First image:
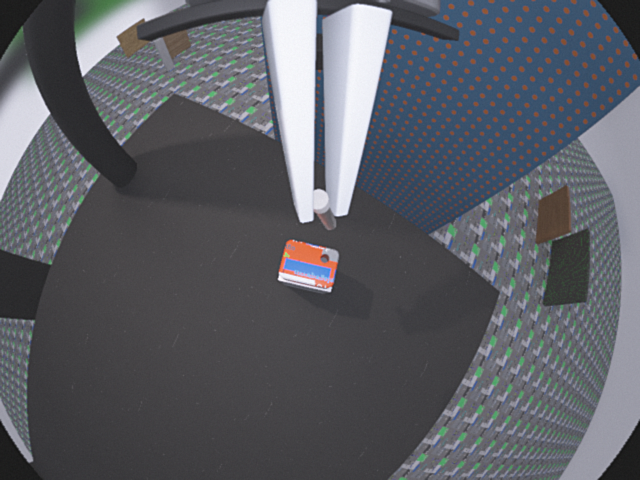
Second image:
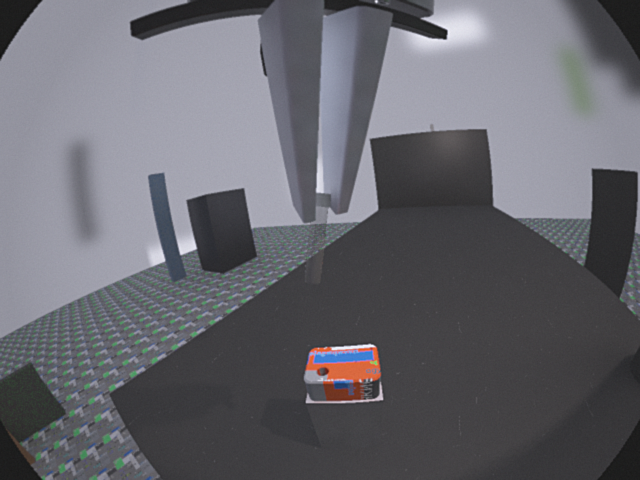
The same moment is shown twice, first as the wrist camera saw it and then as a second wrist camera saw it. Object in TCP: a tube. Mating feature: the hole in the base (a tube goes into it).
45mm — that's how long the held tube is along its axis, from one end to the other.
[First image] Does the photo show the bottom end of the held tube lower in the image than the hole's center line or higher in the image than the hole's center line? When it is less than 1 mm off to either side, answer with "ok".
higher

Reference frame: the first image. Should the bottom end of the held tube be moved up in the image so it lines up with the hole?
no

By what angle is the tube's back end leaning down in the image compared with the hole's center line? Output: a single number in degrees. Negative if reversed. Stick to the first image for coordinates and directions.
3

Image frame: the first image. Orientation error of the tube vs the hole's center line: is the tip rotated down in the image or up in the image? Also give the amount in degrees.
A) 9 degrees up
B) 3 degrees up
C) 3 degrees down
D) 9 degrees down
B

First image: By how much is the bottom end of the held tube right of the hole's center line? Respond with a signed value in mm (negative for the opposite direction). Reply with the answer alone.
-4

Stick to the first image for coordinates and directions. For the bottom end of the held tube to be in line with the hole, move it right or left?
right
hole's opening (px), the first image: x=325, y=258
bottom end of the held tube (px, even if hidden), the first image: x=330, y=224
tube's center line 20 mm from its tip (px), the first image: x=325, y=215
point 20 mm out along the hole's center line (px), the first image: x=327, y=254
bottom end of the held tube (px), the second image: x=312, y=282
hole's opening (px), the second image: x=322, y=371
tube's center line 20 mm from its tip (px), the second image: x=316, y=243
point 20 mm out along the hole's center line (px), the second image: x=318, y=351
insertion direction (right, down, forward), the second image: [0.14, 0.96, 0.24]
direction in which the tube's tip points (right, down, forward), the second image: [-0.10, 0.98, 0.16]
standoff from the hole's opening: 75 mm
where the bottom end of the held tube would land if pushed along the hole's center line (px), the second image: x=329, y=379
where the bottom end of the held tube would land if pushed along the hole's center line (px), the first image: x=321, y=249

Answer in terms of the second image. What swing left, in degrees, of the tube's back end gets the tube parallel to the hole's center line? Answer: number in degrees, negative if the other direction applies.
14
